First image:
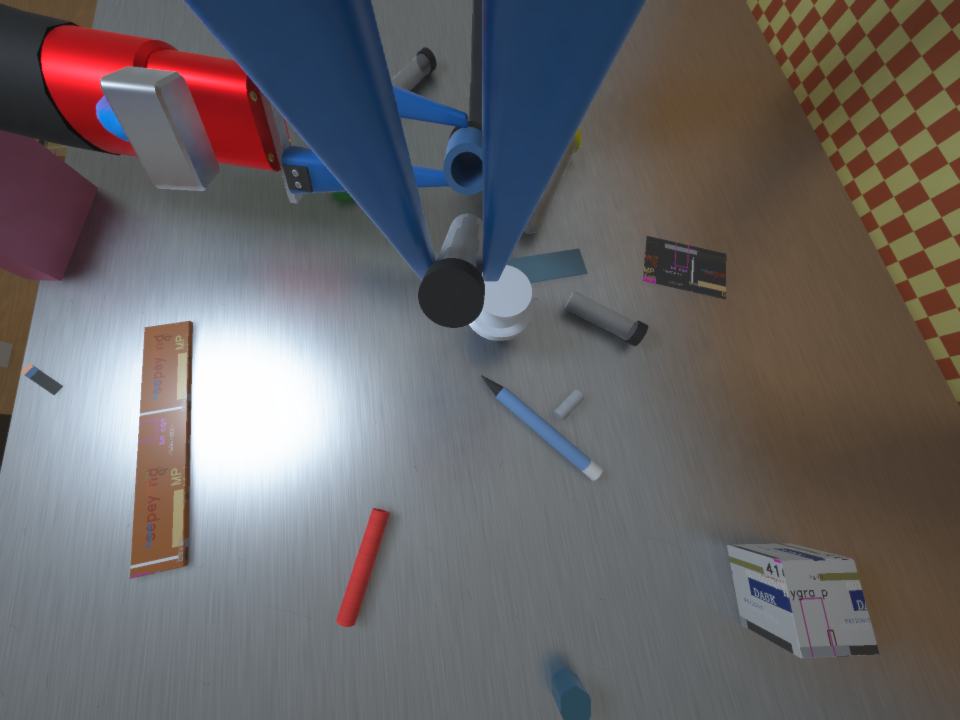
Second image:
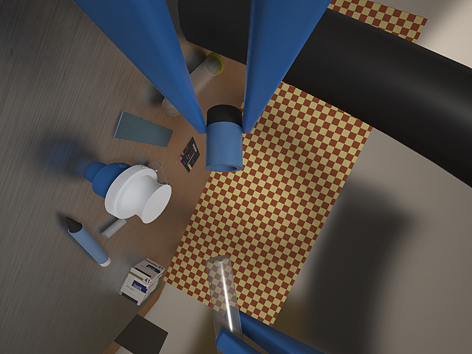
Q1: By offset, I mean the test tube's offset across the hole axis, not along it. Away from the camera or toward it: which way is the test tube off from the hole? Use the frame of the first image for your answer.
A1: away

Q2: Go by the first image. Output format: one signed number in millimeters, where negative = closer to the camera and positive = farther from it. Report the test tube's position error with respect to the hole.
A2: 5

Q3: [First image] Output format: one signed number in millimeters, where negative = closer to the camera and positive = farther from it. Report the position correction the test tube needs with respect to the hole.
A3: -5

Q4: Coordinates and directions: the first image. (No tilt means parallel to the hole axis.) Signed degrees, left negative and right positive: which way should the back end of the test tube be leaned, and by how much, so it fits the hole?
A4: +3.6°

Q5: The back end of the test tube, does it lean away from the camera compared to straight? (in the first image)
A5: No

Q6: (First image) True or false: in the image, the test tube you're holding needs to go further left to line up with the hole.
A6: True

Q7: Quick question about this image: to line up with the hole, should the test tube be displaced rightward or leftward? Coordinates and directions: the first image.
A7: It should be displaced leftward.

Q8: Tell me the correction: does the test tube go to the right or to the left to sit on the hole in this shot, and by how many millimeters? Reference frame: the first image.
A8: To the left, 3 millimeters
